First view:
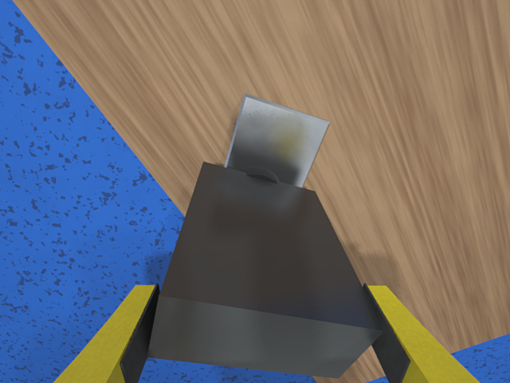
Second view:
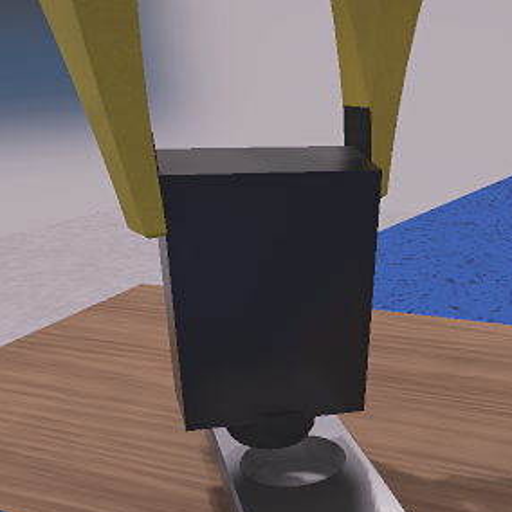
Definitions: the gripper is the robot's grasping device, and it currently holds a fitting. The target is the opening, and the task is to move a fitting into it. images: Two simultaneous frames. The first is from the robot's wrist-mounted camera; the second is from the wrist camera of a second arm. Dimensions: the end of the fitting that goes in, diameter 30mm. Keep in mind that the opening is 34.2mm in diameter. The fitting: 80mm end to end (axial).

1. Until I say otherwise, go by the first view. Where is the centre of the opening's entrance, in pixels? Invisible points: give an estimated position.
(253, 205)
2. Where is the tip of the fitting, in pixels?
(252, 189)
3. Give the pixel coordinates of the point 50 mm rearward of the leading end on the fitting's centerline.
(258, 258)
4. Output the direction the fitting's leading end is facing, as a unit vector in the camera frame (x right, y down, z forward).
[-0.04, -0.51, 0.86]
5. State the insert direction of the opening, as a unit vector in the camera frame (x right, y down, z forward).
[-0.02, -0.40, 0.92]
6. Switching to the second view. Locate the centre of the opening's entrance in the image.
(293, 458)
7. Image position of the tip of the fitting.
(269, 427)
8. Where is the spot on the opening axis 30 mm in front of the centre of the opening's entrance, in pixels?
(285, 370)
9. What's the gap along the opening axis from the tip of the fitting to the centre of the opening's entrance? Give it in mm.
6.5 mm
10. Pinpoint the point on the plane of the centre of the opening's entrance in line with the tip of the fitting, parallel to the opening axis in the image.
(271, 444)
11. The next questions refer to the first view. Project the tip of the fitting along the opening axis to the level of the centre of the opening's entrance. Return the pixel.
(252, 184)
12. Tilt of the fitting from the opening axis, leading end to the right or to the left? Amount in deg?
left, 1°
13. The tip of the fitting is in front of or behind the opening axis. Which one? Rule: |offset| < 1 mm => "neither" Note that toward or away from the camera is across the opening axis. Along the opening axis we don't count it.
in front
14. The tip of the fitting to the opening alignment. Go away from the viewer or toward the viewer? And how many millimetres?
away, 13.0 mm
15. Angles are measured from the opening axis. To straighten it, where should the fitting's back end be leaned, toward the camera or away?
It should be leaned toward the camera.
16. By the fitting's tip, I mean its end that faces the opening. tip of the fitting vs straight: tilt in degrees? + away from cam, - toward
-7°
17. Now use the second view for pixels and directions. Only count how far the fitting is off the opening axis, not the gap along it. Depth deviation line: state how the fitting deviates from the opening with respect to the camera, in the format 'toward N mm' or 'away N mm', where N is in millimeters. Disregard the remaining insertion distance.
away 11.1 mm
